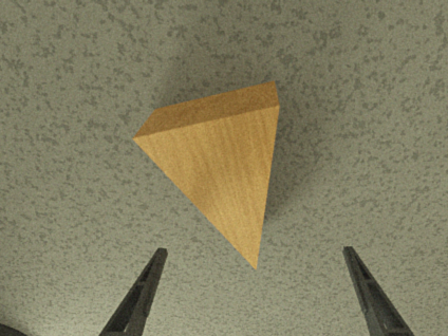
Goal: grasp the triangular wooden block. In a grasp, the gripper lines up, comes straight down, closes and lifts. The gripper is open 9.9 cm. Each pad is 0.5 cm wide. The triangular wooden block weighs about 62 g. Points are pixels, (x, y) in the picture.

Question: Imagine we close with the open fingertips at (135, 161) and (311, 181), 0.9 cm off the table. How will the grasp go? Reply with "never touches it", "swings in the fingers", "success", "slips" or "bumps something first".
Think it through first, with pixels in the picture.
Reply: Way in: clear.
The fingers overlap it by 2.6 cm from their tips.
Width at the pads: 4.0 cm
Once gripped, the pads press on it about 20° from head-on.
Weight: about 62 g
Center of mass: (228, 167), 0.9 cm horizontally from the middle of where it's gripped
The pads can hold that.
Answer: success
